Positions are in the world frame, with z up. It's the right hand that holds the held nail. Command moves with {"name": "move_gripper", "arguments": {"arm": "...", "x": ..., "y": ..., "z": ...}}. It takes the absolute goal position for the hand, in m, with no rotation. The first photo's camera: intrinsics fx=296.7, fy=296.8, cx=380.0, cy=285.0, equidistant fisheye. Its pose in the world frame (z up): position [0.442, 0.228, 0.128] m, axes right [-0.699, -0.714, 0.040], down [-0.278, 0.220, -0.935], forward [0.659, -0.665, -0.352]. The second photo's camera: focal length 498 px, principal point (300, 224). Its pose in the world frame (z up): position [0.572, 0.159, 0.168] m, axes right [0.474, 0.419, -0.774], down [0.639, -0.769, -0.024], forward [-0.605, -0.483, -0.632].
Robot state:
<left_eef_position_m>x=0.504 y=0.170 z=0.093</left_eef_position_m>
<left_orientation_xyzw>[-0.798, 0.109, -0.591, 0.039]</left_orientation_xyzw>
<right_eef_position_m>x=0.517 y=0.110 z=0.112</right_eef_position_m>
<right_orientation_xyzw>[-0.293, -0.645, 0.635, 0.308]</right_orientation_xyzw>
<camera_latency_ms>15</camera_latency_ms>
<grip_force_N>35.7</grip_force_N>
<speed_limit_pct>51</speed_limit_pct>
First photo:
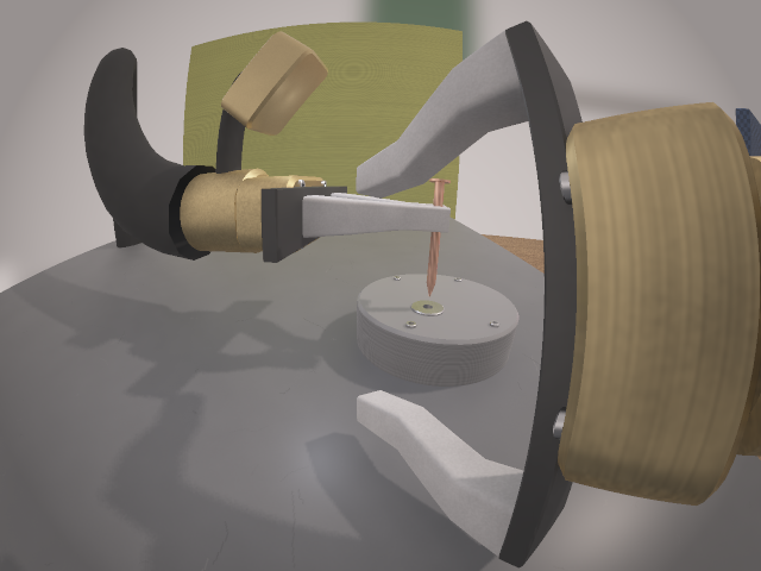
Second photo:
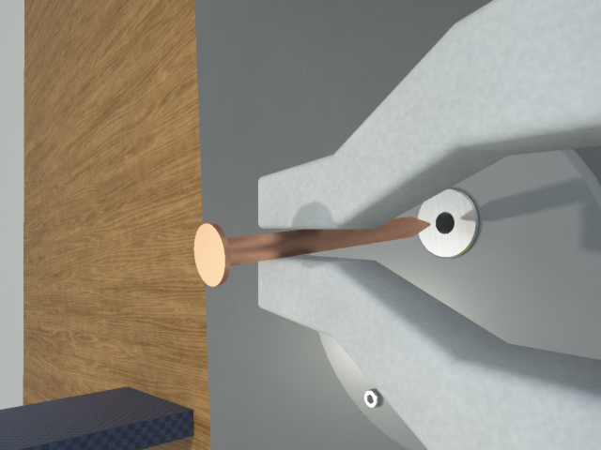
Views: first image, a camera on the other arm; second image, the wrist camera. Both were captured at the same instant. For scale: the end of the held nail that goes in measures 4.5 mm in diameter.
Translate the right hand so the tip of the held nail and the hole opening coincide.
{"name": "move_gripper", "arguments": {"arm": "right", "x": 0.517, "y": 0.111, "z": 0.107}}

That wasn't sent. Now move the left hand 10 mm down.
{"name": "move_gripper", "arguments": {"arm": "left", "x": 0.504, "y": 0.170, "z": 0.083}}
